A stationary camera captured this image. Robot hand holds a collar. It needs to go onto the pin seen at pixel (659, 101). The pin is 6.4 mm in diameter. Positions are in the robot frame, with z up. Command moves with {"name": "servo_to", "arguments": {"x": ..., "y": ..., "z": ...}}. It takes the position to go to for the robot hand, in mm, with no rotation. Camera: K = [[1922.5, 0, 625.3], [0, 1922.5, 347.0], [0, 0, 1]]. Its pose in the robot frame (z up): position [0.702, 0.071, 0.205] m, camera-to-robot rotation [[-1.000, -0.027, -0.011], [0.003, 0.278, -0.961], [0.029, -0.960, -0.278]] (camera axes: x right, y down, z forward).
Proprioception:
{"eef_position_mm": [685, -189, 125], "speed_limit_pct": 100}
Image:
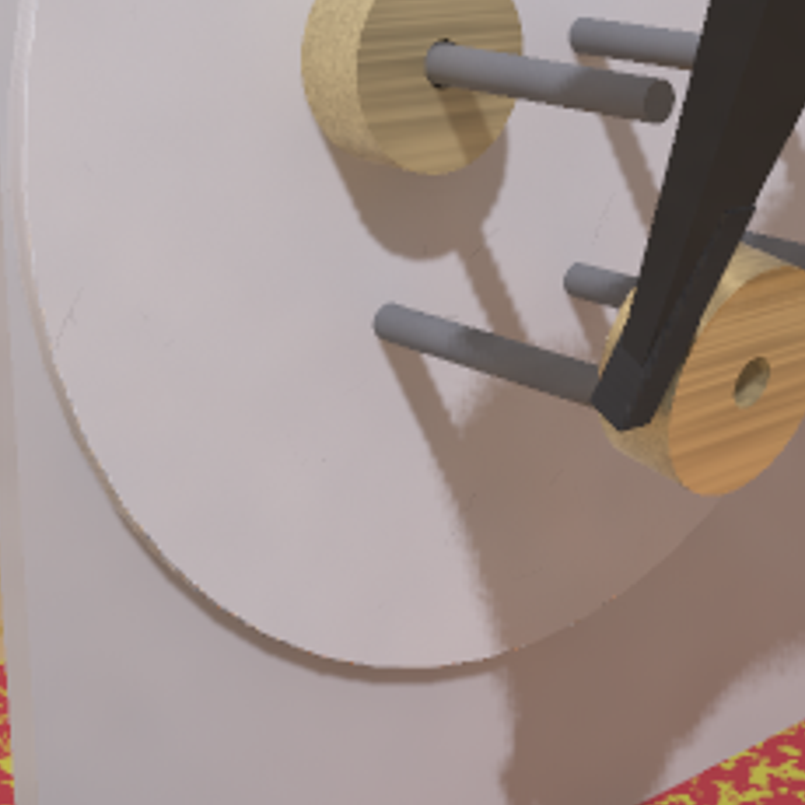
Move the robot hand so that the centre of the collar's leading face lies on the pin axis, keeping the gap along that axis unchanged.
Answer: {"name": "servo_to", "arguments": {"x": 686, "y": -188, "z": 160}}
